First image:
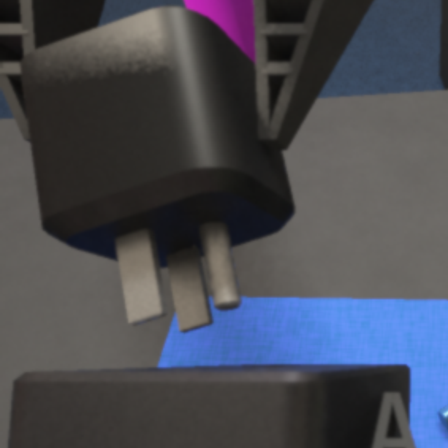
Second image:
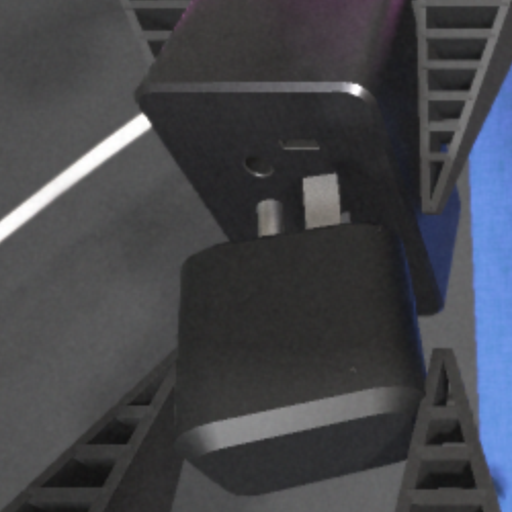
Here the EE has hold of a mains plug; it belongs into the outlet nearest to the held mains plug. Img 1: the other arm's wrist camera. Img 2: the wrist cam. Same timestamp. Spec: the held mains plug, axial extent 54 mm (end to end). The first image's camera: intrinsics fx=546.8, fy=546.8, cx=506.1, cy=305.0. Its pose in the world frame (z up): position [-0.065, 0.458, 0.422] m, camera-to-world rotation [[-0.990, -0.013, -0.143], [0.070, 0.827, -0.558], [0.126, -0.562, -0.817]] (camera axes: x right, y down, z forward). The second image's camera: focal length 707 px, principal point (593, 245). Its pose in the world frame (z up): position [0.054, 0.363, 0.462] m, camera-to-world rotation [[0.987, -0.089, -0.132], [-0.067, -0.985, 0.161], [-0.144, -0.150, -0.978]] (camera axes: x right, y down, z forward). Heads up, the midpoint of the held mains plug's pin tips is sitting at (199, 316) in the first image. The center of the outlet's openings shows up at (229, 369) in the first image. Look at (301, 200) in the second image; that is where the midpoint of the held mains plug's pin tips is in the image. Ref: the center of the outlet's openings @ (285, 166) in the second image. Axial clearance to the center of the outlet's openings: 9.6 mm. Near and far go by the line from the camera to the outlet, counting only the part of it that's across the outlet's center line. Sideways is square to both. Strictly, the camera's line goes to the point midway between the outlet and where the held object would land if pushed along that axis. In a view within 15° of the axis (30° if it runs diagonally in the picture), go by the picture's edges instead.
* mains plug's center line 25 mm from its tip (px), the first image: (176, 194)
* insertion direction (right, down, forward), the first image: [0.00, 1.00, -0.09]
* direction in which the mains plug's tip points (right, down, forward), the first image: [0.28, 0.94, -0.18]
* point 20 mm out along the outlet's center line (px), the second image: (256, 240)
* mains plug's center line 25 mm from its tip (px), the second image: (308, 305)
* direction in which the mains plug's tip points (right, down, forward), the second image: [-0.27, -0.81, 0.52]
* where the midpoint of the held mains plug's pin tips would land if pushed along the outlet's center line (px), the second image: (313, 166)
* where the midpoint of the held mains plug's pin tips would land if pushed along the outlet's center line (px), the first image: (197, 369)

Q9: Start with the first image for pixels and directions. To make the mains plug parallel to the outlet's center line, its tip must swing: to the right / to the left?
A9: left

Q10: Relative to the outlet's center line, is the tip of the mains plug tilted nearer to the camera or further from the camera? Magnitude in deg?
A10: 13° nearer

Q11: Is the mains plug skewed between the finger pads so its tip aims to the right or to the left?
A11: right

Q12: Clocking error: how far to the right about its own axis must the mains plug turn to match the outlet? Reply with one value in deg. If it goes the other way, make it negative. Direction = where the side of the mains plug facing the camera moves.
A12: 6
